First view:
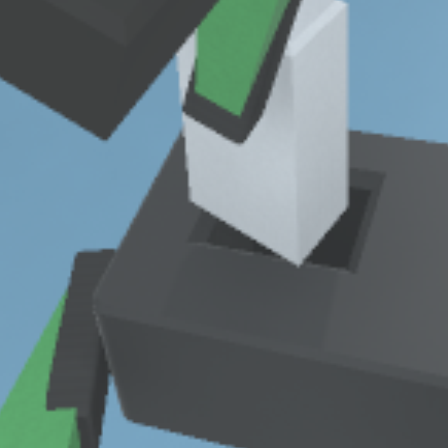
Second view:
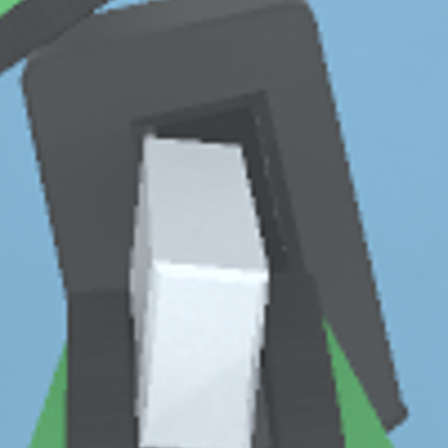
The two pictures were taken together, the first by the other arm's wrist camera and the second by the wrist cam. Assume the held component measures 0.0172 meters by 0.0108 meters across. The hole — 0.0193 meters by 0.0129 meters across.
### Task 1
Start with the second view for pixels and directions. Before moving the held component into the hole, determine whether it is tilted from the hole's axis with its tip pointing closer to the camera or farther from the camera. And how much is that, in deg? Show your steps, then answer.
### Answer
If it were straight, the held component would be seen about 17° from end-on
It's seen about 22° from end-on
Its tail end leans 22 - 17 = 5° farther from the camera, so its tip points closer to the camera
Answer: Closer, 5°
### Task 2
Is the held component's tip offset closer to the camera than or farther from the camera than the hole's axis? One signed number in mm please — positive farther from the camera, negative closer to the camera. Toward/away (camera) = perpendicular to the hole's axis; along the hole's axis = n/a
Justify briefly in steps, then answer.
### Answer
The second view: tip at [184, 214], hole at [218, 203]
The first view: tip at [269, 207], hole at [288, 207]
Let g be the gap along the axis, d the offset away from the second view's camera, and s the offset to the right in the second view
s ≈ -4.0 mm
In the second view it looks 0.6 mm out along the axis: 0.29 g + 0.96 d + 0.03 s = 0.6
In the first view it looks 0.3 mm out along the axis: 0.68 g - 0.38 d + 0.63 s = 0.3
Solving: g = 3.9 mm, d = -0.4 mm
Answer: -0.4
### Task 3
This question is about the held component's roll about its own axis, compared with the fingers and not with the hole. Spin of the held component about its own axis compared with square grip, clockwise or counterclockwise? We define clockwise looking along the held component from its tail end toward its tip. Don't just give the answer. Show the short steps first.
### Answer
Across its tip, its midline runs from [144, 210] to [224, 218]
Square in the fingers, that would run from [144, 217] to [224, 210]
So it's rolled about 10° clockwise
Answer: Clockwise
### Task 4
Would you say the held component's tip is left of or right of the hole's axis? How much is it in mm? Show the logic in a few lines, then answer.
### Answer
Tip at [184, 214], hole at [218, 203]
Gap along the axis ≈ 3.9 mm
Pushed straight in, it lands at [183, 203]
Its miss has a component of 34.8 px left
Scale that way ≈ 8.64 px/mm
Offset = 34.8 / 8.64 = 4.0 mm
Answer: Left, 4.0 mm
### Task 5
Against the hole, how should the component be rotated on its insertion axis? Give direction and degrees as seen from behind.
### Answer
Anticlockwise 18°
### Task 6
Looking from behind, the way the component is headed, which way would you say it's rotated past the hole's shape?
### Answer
Clockwise.
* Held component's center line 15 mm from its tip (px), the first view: [265, 120]
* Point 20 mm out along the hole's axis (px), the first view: [270, 90]
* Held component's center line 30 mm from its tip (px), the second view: [198, 343]
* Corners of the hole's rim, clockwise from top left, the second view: [146, 132], [254, 108], [291, 275], [182, 300]
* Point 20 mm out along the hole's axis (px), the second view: [227, 264]
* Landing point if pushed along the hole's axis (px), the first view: [272, 229]
